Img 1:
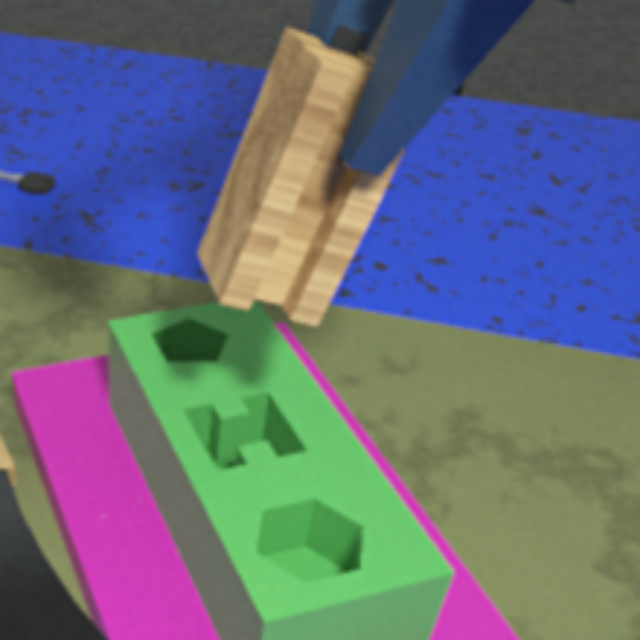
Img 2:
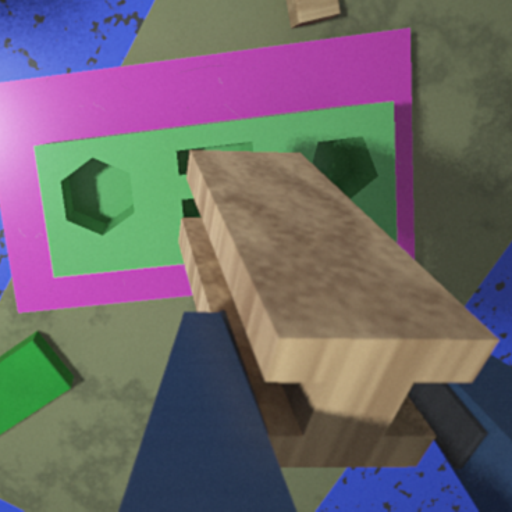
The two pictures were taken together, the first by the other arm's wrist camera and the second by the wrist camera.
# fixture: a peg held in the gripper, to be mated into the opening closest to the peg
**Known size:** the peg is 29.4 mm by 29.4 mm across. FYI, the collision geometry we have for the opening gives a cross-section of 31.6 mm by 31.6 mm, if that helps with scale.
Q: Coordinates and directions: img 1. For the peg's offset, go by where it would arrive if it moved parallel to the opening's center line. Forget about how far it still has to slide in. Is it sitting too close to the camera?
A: Yes
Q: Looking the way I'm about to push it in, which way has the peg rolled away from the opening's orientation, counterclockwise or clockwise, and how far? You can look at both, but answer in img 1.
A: Clockwise, 9°.
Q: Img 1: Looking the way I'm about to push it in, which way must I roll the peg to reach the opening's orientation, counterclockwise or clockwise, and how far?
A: Counterclockwise, 9°.
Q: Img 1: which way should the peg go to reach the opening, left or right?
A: right
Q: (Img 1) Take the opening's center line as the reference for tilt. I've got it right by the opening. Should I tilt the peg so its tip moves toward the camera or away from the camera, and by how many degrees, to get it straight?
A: Tip away from the camera, 10°
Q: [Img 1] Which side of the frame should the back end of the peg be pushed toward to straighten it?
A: Left
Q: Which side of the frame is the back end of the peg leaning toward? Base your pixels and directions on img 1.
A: Right
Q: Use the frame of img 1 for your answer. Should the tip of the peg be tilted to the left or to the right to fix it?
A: The tip should be tilted to the right.
